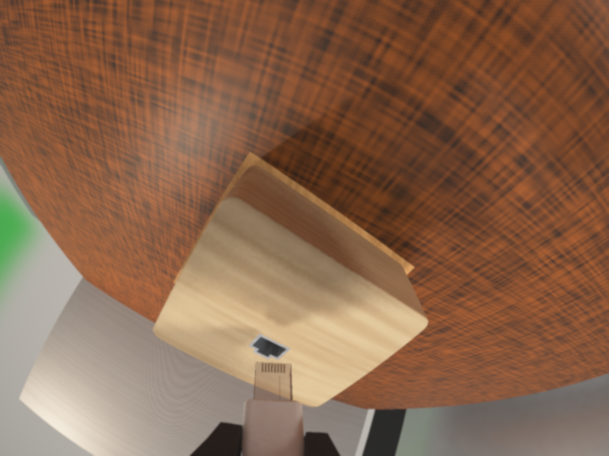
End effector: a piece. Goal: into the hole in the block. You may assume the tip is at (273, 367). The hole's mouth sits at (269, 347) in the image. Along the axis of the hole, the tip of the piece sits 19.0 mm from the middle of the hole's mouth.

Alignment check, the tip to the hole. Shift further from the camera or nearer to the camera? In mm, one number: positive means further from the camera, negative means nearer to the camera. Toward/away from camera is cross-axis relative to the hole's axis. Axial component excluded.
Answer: 12
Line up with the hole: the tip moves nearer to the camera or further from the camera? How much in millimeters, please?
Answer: further, 12 mm
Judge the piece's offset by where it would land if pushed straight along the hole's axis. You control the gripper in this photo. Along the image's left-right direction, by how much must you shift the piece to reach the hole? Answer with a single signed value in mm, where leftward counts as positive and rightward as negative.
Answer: +2 mm
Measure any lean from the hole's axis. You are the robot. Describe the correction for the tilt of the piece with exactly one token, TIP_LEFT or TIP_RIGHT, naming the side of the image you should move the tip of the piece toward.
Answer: TIP_RIGHT
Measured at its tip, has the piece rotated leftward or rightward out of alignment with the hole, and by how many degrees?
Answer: Leftward, 4.6°
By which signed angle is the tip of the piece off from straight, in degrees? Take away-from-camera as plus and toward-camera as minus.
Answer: -4.5°
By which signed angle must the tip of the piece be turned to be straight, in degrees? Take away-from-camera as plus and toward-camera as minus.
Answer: +4.5°
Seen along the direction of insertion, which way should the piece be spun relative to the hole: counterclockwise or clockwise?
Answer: It should be spun clockwise.
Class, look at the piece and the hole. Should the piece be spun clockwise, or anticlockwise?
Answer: clockwise
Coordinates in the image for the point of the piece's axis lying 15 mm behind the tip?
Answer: (272, 407)
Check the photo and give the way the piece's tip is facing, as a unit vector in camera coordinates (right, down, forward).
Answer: [-0.06, -0.54, 0.84]
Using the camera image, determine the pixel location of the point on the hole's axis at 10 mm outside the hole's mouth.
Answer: (266, 366)
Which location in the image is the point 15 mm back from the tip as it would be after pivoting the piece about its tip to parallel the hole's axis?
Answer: (269, 405)
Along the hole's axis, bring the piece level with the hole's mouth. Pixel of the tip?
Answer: (277, 328)
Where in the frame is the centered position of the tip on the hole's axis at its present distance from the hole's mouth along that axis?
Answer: (264, 385)
